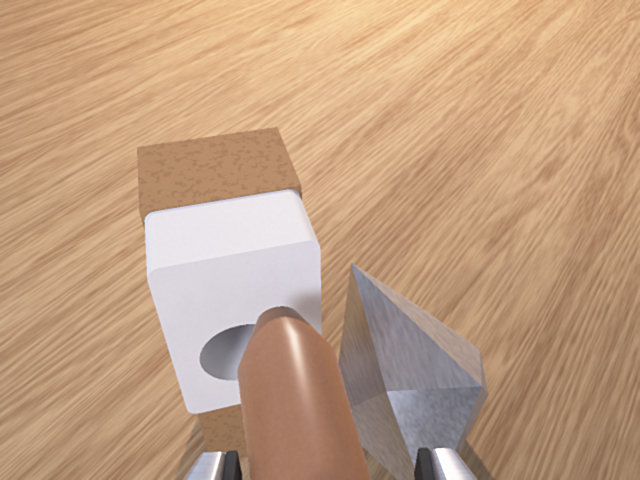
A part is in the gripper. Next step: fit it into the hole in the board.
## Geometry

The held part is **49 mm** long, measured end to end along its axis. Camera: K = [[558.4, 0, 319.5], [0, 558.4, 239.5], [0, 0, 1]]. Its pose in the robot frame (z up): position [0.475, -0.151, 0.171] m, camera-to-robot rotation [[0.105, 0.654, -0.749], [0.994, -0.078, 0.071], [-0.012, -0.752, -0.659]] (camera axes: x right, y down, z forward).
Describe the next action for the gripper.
Tilt the part's back end 3° to the right, pivoting on its tip. Shift the part 8 mm to the left and 16 mm away from the viewer. Then slide it straight in.

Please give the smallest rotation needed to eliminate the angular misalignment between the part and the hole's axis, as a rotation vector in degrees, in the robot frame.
[0, -2, 3]

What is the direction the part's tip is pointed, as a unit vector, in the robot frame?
[-0.99, -0.11, 0.03]

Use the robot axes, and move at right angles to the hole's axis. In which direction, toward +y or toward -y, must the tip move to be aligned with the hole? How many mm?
7 mm -y

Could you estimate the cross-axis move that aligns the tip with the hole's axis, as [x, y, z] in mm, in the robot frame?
[1.1, -7.1, -16.7]

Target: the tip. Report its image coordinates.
(277, 320)

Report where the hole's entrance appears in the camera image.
(243, 353)

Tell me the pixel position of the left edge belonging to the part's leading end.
(256, 325)

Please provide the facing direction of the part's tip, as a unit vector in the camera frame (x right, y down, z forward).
[-0.21, -0.67, 0.71]

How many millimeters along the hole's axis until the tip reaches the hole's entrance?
7 mm

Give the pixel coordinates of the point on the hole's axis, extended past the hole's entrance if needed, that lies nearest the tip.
(248, 381)

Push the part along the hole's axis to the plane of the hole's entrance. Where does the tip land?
(270, 293)
